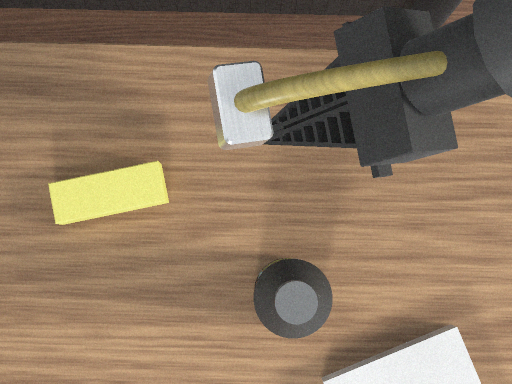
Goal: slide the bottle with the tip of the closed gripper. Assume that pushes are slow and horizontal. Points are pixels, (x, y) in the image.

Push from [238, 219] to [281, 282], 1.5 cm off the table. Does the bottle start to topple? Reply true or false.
false
